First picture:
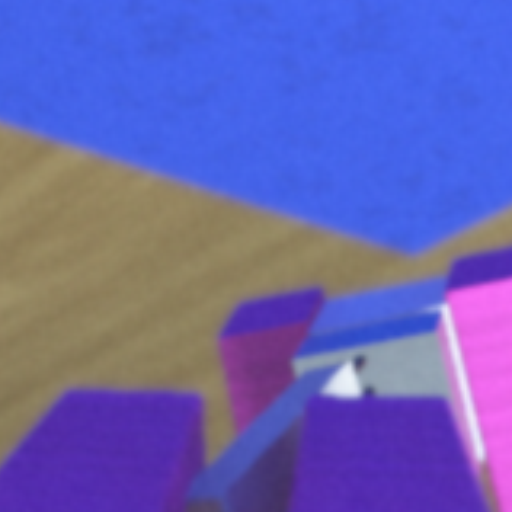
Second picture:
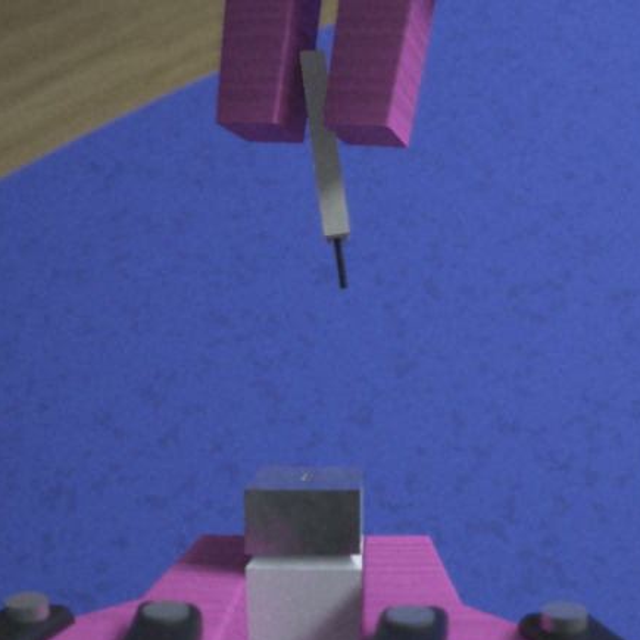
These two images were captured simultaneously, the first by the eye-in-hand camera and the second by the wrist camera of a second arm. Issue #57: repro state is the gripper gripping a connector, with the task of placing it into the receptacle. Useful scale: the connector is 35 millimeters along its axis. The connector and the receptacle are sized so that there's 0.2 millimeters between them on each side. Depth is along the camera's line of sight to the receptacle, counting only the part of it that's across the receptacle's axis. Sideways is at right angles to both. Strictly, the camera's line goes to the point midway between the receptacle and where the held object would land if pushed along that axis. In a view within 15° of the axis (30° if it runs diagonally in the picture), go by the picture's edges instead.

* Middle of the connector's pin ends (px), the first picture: (365, 375)
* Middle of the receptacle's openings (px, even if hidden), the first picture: (384, 428)
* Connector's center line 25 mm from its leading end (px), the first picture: (262, 489)
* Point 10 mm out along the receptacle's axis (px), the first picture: (371, 465)
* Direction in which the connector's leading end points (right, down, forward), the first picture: [0.23, -0.16, 0.96]
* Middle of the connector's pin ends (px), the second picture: (343, 287)
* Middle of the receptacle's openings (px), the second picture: (307, 477)
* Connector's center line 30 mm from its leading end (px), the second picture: (316, 85)
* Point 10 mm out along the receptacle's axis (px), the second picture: (306, 398)
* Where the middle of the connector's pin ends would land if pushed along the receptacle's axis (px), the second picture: (344, 462)
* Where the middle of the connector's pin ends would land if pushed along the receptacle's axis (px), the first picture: (399, 296)
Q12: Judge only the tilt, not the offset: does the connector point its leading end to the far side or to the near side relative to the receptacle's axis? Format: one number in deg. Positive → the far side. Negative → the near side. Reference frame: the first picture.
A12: -3
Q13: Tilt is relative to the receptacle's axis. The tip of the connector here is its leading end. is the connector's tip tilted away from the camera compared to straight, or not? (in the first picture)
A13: no
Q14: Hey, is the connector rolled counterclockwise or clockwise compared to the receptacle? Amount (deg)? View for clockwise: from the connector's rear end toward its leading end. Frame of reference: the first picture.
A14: Counterclockwise, 3°
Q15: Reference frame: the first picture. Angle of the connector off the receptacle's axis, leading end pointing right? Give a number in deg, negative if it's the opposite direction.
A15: 7
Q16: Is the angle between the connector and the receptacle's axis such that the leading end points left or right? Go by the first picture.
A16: Right
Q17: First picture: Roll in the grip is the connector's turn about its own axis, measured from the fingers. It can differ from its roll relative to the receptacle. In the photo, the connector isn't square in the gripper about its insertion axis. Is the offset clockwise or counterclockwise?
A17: Counterclockwise
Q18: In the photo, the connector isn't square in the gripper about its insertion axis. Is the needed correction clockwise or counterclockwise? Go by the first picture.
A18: Clockwise
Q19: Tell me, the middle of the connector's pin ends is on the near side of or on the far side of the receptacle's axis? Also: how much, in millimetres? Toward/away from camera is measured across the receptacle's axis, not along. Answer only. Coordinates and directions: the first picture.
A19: Near side, 12.4 mm
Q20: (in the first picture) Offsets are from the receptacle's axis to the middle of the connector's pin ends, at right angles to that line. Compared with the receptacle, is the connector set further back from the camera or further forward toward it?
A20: Further forward
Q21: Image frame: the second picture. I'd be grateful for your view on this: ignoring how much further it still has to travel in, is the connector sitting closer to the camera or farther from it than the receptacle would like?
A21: farther
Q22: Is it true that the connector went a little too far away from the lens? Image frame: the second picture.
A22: Yes
